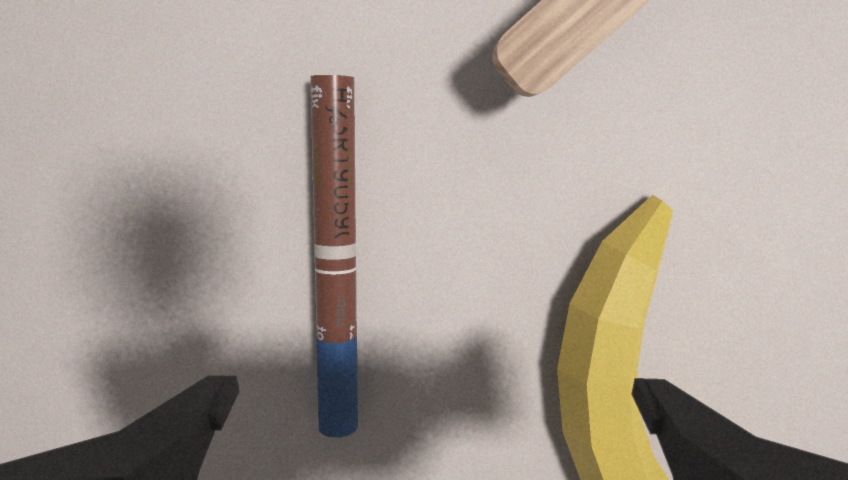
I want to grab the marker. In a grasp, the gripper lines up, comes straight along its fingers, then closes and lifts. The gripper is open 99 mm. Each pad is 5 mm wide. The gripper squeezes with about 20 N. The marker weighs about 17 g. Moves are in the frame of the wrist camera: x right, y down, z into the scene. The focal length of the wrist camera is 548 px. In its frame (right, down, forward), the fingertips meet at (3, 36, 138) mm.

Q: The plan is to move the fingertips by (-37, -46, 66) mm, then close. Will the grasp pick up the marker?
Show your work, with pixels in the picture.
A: Open fingertips: (200, 212) and (464, 212)
Their height above the table: 15 mm
Way in: clear.
The fingers overlap it by 2 mm from their tips.
They meet a corner or a slope.
That's too steep for friction to hold.
Answer: No

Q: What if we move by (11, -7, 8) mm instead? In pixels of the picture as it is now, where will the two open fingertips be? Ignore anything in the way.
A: (288, 348) and (660, 350)

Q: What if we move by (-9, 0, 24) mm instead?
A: (235, 361) and (569, 363)
